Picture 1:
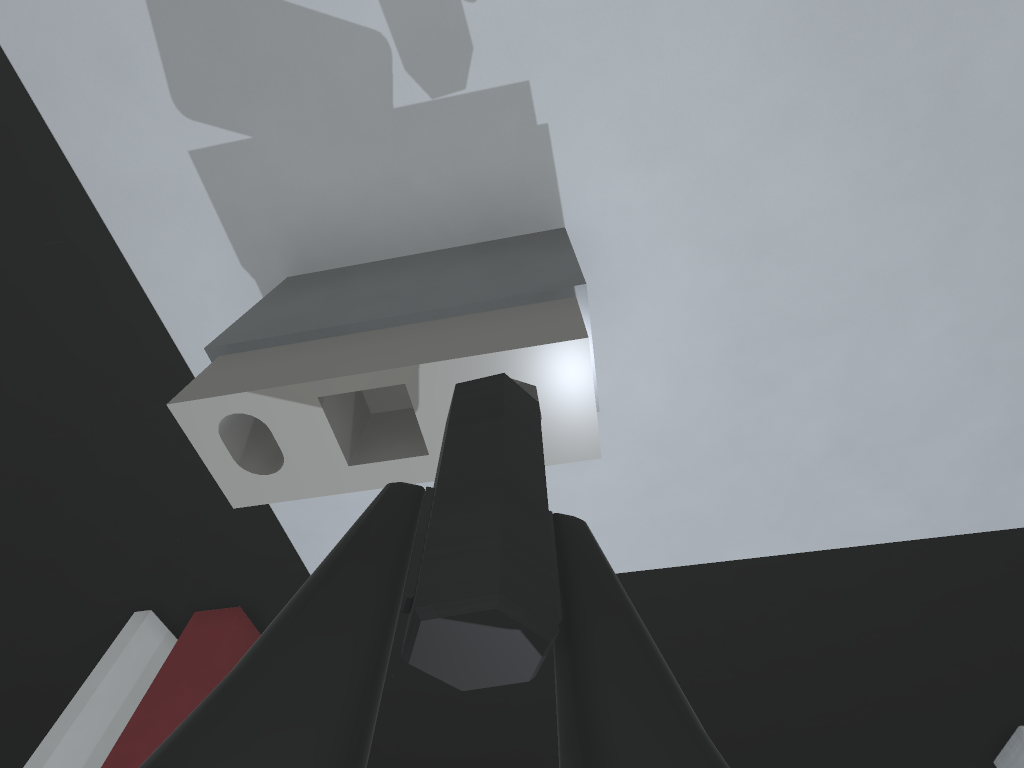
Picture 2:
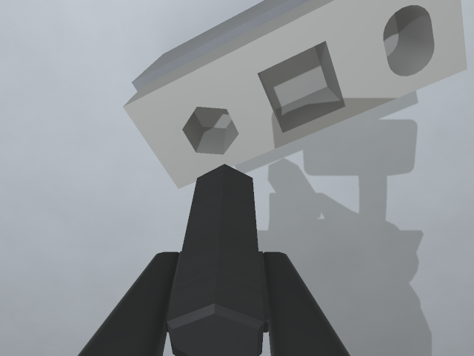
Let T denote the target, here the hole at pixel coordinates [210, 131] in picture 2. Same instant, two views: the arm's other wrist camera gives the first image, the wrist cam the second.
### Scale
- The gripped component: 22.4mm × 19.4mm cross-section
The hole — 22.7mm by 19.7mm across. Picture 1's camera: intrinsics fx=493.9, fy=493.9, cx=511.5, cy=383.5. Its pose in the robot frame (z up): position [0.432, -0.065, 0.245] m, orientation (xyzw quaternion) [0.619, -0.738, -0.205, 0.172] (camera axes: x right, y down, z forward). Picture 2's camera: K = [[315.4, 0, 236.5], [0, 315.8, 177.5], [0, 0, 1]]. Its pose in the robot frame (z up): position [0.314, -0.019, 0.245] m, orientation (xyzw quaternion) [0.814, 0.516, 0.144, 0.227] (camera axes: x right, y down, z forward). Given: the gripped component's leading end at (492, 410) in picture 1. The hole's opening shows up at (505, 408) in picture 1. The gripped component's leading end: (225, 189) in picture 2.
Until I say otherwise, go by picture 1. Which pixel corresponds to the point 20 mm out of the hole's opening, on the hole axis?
(504, 452)

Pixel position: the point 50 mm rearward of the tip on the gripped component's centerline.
(480, 603)

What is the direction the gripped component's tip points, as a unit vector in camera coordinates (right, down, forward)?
[0.00, -0.52, 0.86]

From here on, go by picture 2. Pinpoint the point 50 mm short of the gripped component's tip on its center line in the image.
(217, 312)

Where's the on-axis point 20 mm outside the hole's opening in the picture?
(206, 154)

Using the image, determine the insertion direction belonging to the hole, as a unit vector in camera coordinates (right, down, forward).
[0.00, -0.52, 0.86]

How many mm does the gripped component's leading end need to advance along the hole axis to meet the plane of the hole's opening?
22.2 mm

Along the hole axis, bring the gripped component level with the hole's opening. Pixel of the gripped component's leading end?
(227, 160)

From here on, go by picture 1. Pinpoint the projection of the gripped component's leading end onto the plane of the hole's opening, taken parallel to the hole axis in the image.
(494, 364)

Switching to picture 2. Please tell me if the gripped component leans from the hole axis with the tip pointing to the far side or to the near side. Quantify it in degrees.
0°

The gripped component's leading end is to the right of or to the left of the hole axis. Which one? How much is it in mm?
right, 8.0 mm

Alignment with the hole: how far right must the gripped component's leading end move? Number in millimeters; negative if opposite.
-8.0

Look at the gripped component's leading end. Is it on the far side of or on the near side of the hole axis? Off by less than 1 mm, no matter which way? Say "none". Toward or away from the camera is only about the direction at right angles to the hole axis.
far side
